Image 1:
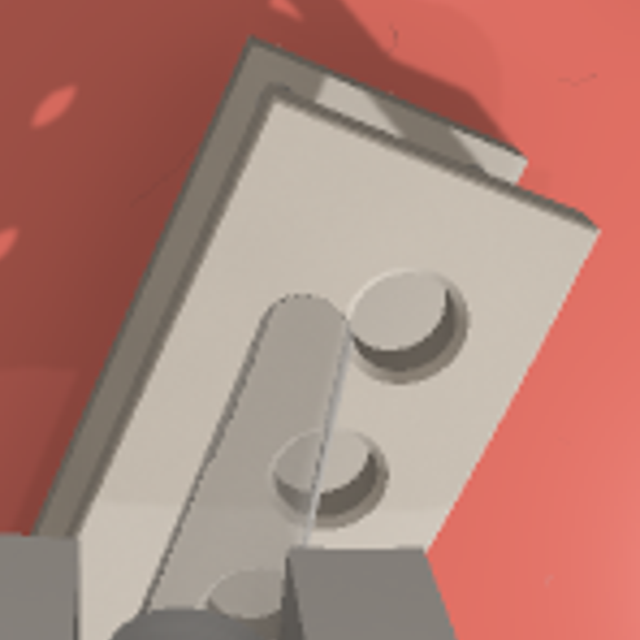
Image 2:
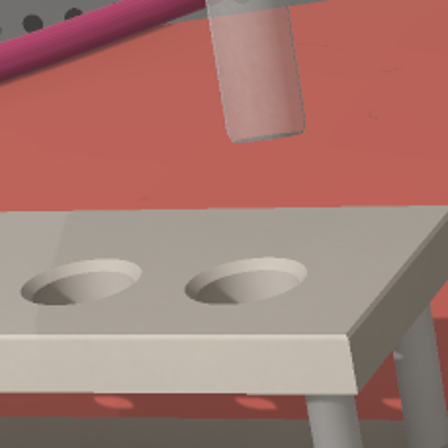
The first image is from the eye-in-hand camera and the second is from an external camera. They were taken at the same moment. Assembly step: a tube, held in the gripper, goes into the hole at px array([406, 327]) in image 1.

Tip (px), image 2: (268, 137)

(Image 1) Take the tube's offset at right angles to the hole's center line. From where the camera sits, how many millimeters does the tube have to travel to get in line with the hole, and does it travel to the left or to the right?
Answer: 9.1 mm, to the right

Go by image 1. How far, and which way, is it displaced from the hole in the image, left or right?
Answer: 9.1 mm left
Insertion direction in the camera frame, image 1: [-0.12, -0.17, 0.98]
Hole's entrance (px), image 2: (246, 280)
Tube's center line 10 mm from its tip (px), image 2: (253, 42)

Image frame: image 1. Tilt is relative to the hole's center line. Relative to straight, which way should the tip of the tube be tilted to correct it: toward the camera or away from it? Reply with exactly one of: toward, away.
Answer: toward

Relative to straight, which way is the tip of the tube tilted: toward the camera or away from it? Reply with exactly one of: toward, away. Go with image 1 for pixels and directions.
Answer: away
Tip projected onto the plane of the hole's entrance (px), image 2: (285, 237)

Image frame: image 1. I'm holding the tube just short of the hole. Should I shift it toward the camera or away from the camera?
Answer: I should shift it away from the camera.
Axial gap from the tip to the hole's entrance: 11.4 mm
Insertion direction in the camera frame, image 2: [0.11, 0.86, 0.50]
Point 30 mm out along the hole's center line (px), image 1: (477, 476)
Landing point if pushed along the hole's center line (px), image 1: (293, 287)
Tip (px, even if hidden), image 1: (306, 334)

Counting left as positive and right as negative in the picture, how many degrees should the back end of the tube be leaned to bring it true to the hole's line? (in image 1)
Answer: -12°

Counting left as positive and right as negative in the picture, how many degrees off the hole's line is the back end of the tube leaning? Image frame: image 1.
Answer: 12°

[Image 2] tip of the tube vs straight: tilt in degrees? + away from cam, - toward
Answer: -13°
